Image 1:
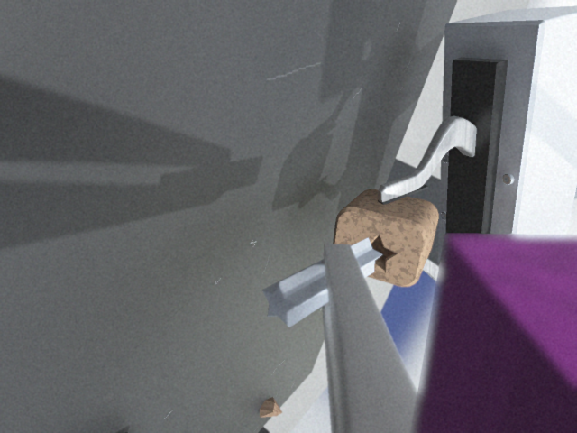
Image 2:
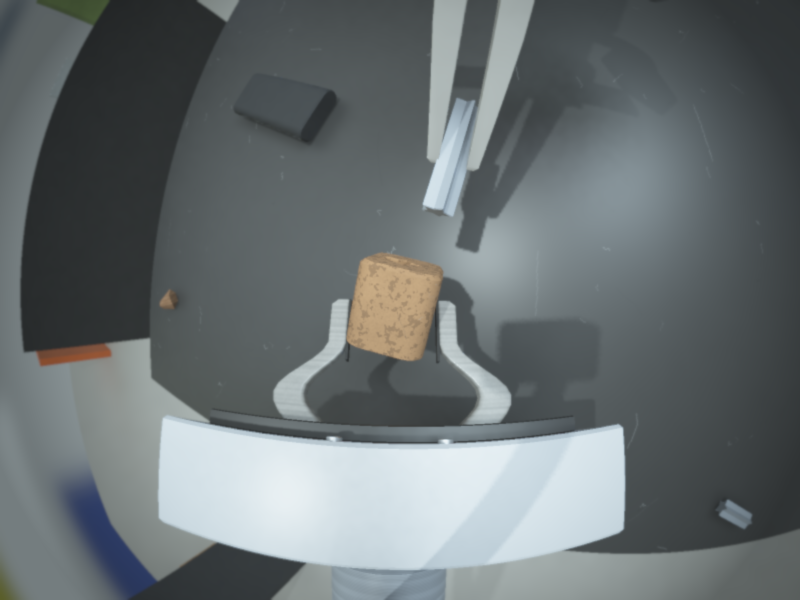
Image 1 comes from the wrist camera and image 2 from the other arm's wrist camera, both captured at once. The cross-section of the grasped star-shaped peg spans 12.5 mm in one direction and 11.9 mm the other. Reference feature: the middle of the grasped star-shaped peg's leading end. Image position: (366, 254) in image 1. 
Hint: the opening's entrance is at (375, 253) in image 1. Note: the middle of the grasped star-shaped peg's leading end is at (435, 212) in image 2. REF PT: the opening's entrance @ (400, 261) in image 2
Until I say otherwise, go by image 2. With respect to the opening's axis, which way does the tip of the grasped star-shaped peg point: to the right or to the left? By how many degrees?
Left, 5°
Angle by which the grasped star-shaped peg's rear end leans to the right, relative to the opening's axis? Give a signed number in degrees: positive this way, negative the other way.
5
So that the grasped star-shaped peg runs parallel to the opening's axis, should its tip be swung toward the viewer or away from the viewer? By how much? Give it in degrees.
Away, 11°
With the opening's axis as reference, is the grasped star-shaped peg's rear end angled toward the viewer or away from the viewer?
Away
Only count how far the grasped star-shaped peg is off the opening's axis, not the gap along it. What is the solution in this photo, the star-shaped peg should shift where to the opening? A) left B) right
A
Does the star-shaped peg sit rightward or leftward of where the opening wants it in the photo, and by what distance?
Rightward, 9.3 mm
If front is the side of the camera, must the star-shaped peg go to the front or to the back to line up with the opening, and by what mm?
To the back, 2.1 mm.
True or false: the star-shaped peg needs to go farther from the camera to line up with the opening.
True
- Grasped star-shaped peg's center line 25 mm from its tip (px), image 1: (329, 275)
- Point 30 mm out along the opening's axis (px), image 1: (352, 286)
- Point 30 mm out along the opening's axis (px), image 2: (416, 185)
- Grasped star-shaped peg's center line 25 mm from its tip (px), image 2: (453, 154)
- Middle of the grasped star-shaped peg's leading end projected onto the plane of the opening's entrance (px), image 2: (423, 267)
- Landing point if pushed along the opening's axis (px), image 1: (382, 234)
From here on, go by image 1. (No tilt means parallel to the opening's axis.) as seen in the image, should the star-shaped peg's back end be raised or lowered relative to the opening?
it should be lowered.
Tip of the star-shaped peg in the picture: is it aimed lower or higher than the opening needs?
lower
